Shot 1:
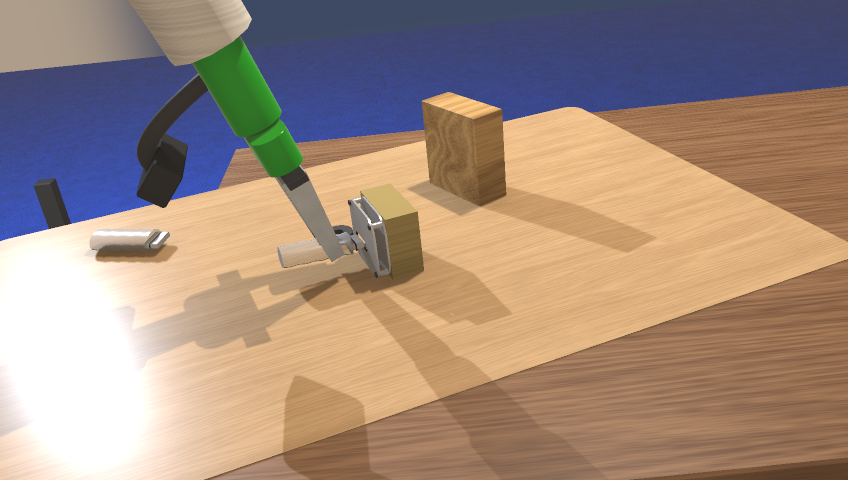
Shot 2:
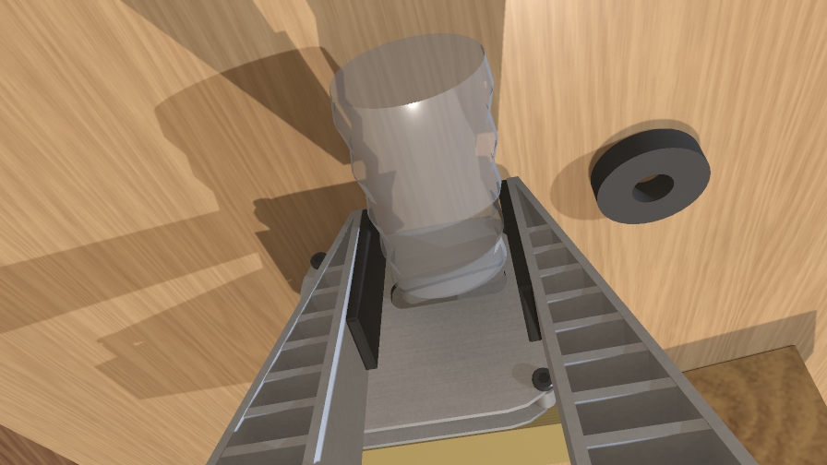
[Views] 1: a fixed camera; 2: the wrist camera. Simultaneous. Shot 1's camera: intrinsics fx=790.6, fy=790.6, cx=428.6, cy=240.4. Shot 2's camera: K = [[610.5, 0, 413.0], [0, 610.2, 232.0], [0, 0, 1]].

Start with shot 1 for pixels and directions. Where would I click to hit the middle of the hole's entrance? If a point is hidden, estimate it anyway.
(361, 241)
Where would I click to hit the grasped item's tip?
(360, 240)
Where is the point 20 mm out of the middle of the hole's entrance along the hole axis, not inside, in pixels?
(339, 247)
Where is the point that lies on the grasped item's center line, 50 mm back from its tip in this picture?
(304, 252)
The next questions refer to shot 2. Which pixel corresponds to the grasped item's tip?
(453, 284)
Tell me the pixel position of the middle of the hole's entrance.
(447, 286)
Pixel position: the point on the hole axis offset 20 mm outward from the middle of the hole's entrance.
(434, 240)
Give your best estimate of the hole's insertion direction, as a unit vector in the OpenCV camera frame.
[0.21, 0.61, 0.77]
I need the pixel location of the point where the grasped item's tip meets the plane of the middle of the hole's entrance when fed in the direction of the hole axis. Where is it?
(453, 285)
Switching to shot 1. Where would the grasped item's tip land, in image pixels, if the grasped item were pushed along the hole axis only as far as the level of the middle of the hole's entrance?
(361, 240)
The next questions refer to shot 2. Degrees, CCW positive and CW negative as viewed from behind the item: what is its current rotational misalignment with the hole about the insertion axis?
9°
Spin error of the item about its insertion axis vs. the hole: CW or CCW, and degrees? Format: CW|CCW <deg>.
CCW 9
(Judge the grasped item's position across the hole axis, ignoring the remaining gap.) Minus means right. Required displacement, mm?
1.6 mm
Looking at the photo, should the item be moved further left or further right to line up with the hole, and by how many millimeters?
Further left, 1.6 mm
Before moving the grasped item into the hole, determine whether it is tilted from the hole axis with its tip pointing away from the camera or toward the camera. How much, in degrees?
away, 3°
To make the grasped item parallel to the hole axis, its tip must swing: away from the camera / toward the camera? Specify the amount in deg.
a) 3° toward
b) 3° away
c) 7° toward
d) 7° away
a
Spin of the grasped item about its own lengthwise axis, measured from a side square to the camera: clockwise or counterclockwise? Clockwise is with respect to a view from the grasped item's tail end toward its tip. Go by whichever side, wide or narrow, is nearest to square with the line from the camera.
counterclockwise
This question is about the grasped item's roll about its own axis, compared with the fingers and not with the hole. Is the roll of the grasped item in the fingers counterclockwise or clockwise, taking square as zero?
counterclockwise
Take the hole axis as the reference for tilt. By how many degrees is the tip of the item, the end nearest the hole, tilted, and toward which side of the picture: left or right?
2° to the left
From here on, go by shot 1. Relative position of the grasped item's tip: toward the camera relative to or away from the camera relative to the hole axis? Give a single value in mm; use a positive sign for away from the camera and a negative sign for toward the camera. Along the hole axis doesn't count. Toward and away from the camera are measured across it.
+1.4
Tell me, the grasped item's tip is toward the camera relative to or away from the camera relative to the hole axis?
away
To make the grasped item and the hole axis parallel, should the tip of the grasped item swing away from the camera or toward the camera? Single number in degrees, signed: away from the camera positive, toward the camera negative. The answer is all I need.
+1
